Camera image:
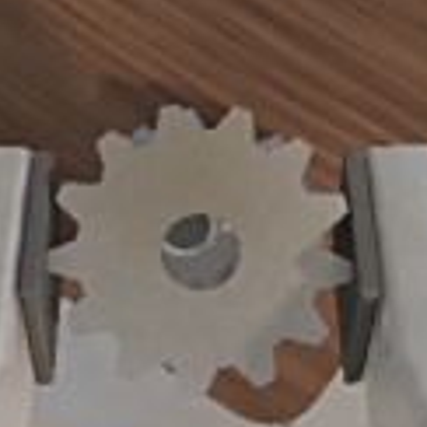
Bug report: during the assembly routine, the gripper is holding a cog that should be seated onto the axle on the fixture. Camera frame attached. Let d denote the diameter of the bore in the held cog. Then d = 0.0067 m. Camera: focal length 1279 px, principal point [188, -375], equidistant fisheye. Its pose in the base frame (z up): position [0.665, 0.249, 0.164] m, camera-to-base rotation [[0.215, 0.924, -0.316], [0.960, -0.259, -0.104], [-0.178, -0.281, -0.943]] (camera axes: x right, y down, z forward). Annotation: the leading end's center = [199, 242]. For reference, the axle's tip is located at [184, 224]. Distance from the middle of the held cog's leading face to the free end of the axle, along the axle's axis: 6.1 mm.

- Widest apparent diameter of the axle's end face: 52 px
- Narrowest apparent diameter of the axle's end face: 50 px
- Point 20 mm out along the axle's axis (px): [162, 234]
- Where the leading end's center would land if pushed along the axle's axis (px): [204, 239]
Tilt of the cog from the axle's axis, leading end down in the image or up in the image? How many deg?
1 degree up
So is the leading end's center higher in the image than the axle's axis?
No
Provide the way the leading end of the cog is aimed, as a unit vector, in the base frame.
[0.07, -0.20, -0.98]
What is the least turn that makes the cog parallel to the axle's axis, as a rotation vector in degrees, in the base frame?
[4, -2, 1]
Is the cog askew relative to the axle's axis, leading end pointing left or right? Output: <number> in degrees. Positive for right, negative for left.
-5
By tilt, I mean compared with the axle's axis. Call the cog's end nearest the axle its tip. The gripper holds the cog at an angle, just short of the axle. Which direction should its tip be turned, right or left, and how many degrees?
Right, 5 degrees
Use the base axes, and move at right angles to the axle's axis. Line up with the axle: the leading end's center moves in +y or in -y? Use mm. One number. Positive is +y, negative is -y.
-1.6
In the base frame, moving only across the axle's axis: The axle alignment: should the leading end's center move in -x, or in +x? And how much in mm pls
1.8 mm -x
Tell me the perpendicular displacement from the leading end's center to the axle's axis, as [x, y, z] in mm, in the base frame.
[-1.8, -1.6, 0.0]
